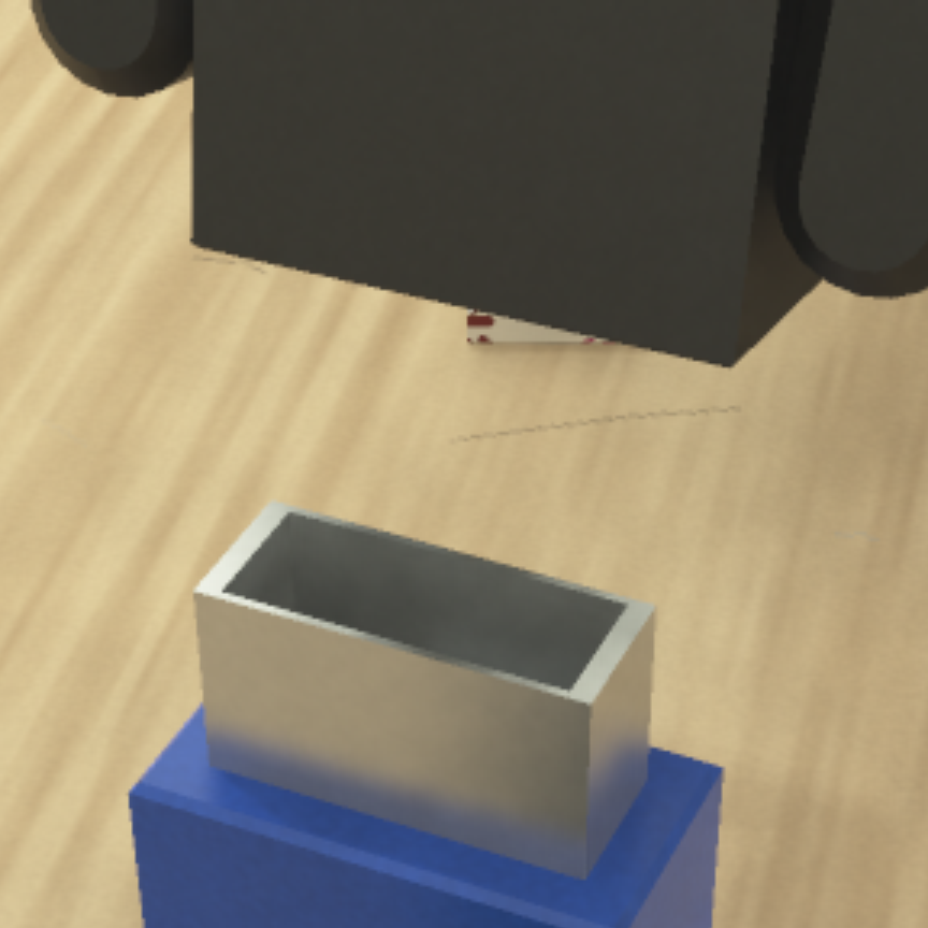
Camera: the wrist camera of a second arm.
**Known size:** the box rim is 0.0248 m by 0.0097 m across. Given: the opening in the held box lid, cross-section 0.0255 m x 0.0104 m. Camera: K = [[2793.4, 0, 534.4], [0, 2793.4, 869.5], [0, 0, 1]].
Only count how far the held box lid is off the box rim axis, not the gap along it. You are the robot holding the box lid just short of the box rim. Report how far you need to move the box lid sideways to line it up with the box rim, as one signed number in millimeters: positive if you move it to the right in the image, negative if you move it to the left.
-4.6 mm

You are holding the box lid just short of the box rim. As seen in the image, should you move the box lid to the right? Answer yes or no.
No

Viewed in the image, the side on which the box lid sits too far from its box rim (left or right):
Right

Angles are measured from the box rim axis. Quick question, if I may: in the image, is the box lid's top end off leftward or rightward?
It is off 4° rightward.

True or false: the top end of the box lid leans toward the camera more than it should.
False

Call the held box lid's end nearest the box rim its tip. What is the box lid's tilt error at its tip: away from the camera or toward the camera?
The tip is off by 11° toward the camera.

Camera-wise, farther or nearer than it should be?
Nearer

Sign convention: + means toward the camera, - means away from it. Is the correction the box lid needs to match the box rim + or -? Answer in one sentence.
The correction is -.

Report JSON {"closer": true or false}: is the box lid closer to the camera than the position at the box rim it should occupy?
{"closer": true}
